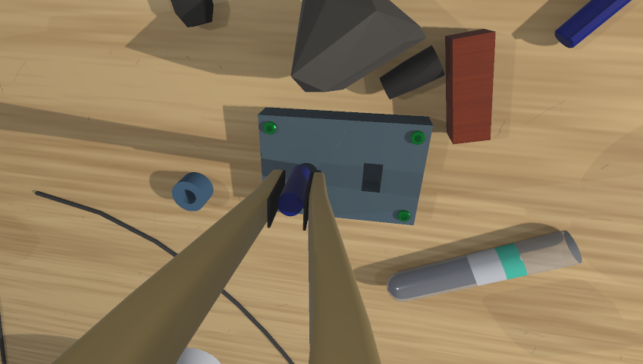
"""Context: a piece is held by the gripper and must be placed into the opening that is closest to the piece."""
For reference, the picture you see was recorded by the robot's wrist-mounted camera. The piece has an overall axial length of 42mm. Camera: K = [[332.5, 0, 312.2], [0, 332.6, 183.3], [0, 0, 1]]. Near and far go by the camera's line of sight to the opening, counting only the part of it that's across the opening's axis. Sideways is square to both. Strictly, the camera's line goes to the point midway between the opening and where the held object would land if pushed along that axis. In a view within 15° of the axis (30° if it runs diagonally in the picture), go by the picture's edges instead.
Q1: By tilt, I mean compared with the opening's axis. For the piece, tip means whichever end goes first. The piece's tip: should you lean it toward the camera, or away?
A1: toward
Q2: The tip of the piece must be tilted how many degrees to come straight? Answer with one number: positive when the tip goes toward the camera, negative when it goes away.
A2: +12.2°
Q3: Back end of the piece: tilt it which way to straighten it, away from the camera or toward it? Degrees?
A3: Away from the camera, 12.2°
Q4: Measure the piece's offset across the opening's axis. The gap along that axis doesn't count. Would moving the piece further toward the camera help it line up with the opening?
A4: Yes
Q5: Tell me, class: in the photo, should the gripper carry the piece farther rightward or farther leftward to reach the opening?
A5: It should carry it farther rightward.
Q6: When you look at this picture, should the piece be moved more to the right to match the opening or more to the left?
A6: right
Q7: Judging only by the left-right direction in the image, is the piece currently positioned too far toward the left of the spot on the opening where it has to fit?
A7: Yes
